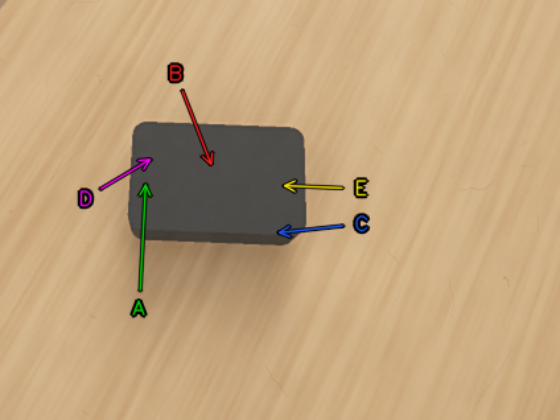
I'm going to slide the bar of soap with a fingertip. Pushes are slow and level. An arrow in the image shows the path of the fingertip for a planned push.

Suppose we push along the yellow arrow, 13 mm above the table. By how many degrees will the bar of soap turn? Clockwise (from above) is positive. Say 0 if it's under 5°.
0
